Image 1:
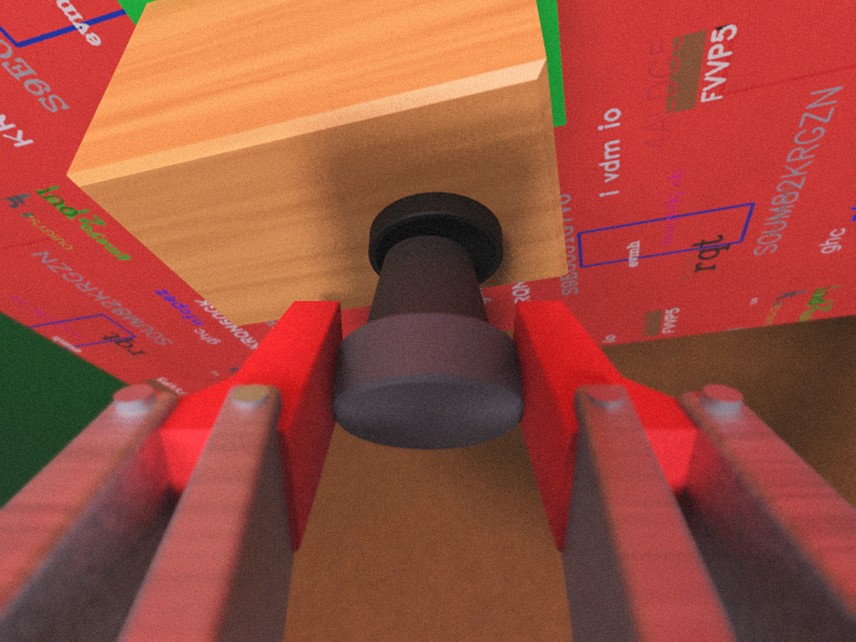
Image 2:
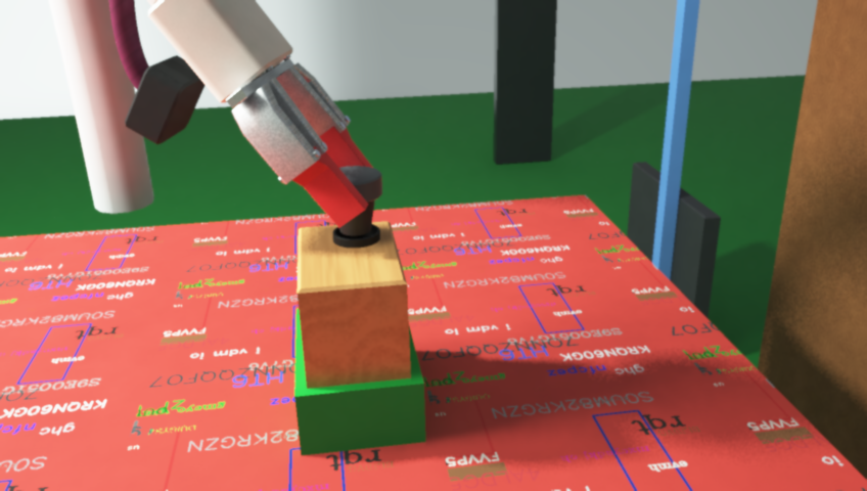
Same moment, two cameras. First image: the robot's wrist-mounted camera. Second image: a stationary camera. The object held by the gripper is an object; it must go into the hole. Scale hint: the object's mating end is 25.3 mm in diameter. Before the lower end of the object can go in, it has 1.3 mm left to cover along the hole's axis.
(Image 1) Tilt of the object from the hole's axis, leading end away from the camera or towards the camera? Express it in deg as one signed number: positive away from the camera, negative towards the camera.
0
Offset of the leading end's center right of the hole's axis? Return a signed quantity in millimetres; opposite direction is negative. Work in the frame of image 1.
-2
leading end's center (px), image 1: (427, 263)
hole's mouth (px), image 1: (435, 258)
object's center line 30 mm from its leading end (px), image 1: (427, 390)
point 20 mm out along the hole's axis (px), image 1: (436, 338)
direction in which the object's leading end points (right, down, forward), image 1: [0.00, -0.86, 0.52]
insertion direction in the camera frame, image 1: [0.00, -0.86, 0.52]
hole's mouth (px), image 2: (356, 230)
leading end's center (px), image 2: (355, 229)
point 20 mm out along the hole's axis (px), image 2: (354, 200)
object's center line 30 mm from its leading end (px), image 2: (352, 183)
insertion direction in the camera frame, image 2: [0.02, 0.92, 0.39]
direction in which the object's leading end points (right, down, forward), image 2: [0.02, 0.92, 0.39]
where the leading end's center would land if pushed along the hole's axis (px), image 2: (355, 231)
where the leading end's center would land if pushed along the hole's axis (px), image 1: (427, 259)
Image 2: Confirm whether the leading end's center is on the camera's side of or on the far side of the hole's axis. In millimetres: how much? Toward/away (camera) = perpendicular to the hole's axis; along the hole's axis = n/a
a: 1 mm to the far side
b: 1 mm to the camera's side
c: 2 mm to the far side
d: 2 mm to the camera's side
d
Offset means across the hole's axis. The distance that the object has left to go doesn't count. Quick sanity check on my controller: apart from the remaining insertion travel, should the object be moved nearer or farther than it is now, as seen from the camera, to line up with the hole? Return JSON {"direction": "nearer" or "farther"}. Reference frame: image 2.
{"direction": "farther"}
